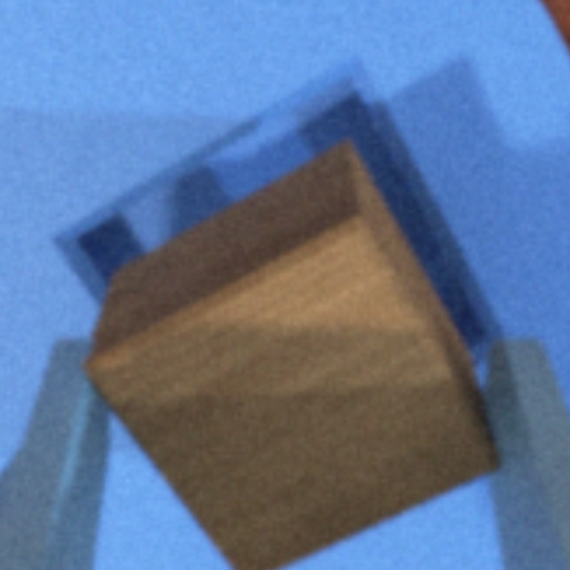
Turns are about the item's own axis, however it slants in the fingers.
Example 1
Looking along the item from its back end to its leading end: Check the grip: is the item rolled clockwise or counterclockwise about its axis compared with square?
Counterclockwise
